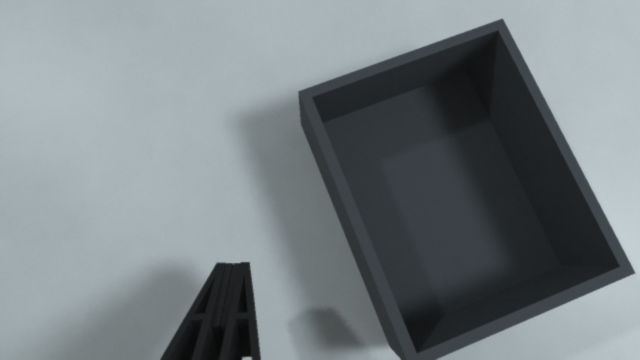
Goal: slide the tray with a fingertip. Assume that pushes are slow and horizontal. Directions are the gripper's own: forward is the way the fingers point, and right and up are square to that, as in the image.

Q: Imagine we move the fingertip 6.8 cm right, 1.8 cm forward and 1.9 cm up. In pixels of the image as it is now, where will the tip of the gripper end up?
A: [418, 200]

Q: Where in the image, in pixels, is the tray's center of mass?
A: [440, 190]

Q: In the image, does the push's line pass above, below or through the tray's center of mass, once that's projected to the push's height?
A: Through it

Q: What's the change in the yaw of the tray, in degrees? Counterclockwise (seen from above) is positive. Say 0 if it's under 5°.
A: 0

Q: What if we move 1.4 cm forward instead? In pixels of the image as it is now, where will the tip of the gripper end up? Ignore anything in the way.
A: [240, 252]

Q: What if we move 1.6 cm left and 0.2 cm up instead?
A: [190, 275]
